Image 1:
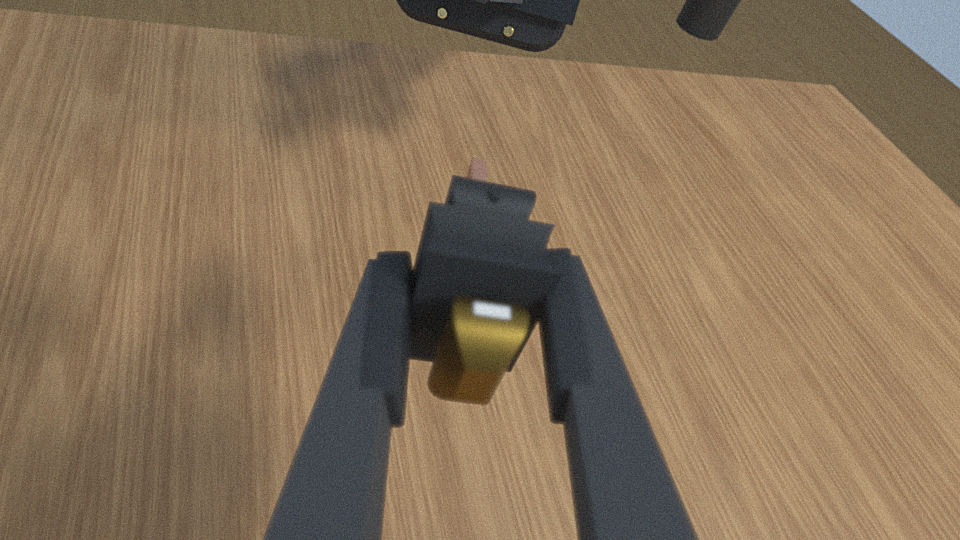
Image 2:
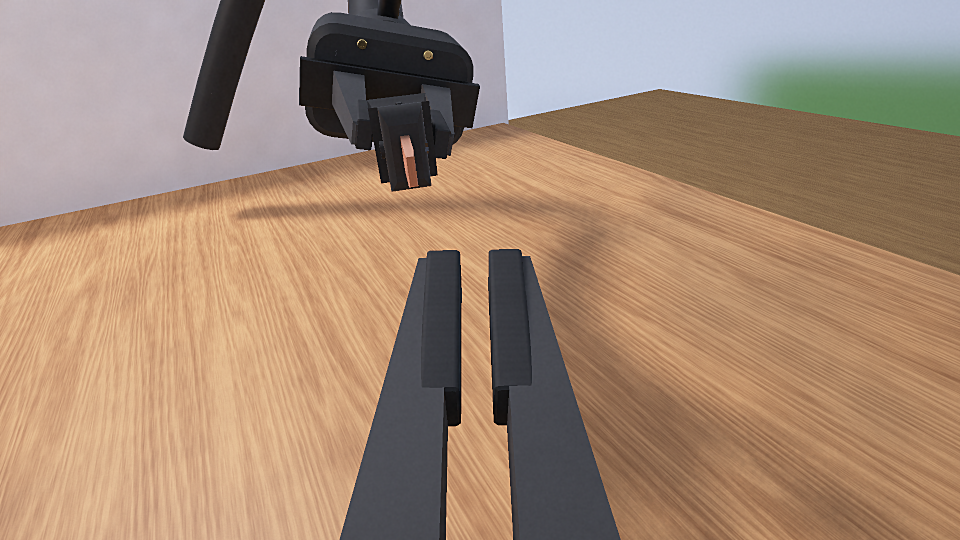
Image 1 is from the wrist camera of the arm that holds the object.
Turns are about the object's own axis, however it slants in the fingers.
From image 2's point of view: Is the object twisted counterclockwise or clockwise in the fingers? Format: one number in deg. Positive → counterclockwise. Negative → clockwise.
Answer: +15
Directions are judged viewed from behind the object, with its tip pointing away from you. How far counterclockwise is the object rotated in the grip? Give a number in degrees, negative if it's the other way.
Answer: -15
